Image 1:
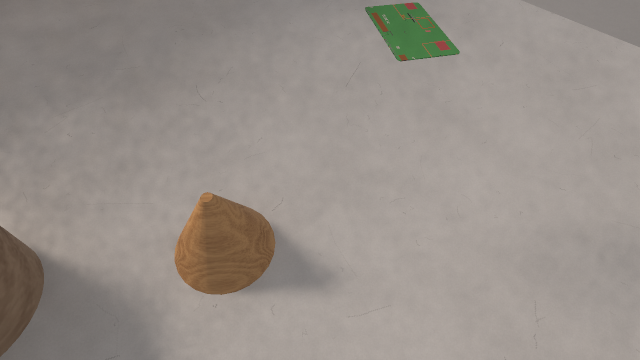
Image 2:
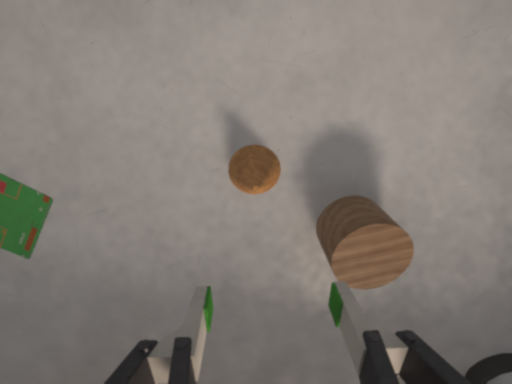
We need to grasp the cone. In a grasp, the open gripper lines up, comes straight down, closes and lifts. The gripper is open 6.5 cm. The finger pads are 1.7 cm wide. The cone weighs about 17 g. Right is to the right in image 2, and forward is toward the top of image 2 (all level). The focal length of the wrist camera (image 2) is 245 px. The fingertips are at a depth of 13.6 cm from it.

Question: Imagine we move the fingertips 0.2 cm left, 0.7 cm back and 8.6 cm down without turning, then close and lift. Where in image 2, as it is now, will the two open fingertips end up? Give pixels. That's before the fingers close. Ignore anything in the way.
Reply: (224, 224) and (297, 222)

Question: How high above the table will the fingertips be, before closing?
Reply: 2.9 cm

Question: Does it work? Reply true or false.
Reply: false
